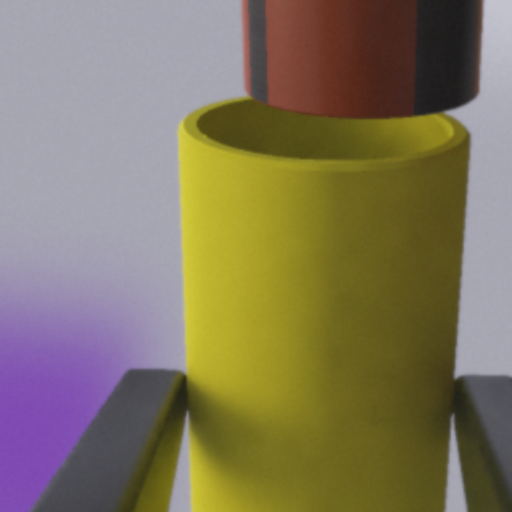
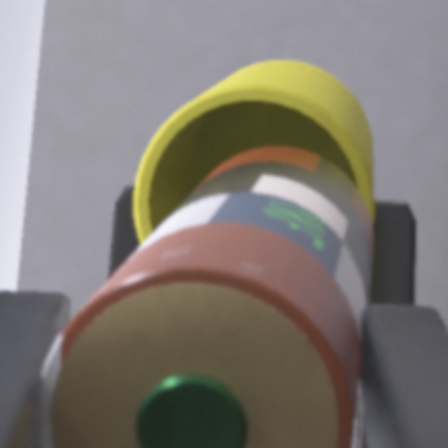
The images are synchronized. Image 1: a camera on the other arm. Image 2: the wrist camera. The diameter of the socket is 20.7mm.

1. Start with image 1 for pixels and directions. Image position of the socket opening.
[325, 124]
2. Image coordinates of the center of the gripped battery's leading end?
[362, 91]
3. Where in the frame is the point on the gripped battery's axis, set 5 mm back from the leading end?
[362, 26]
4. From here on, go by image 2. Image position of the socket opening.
[254, 206]
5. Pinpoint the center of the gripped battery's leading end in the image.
[279, 241]
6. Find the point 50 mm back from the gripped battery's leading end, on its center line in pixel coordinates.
[222, 364]
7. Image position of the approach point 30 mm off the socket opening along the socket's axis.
[227, 256]
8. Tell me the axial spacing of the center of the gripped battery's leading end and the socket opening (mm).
3 mm
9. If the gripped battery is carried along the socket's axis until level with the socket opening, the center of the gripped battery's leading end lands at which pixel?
[280, 236]
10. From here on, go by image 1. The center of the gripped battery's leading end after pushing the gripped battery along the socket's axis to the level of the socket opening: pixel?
[360, 134]
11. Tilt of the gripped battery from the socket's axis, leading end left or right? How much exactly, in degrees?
right, 1°
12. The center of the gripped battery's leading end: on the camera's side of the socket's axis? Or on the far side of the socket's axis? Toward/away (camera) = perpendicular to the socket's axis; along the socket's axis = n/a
camera's side
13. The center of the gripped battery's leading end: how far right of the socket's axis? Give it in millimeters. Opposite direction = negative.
+3
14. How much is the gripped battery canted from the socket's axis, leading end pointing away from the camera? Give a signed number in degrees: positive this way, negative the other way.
+1
